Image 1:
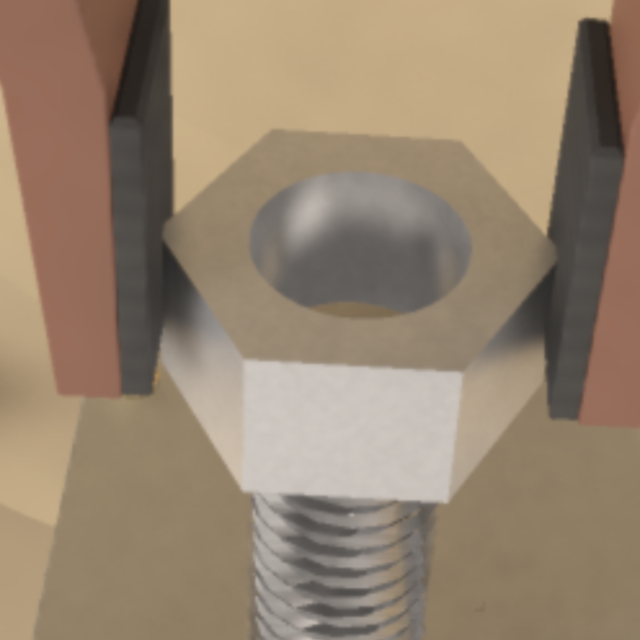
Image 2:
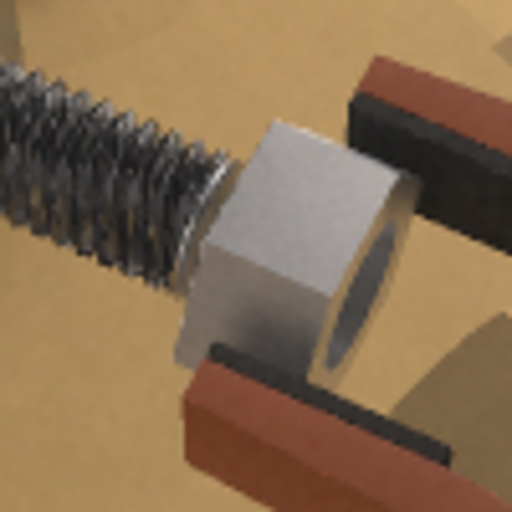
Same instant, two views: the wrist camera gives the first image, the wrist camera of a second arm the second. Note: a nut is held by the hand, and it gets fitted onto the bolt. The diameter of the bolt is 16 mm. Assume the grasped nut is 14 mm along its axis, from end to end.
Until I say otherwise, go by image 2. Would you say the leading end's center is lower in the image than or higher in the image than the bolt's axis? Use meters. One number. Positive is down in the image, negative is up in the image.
0.0000
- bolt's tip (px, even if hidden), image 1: (350, 398)
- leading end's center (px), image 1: (352, 374)
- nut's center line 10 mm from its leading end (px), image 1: (358, 278)
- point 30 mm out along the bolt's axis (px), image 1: (370, 91)
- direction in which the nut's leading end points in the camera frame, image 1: [-0.06, 0.76, 0.64]
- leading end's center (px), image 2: (238, 242)
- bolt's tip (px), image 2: (214, 231)
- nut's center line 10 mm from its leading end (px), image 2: (328, 282)
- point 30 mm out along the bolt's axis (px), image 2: (486, 351)
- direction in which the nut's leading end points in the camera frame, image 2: [-0.90, -0.41, 0.14]
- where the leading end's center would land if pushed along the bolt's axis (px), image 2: (214, 231)
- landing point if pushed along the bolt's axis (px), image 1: (350, 398)
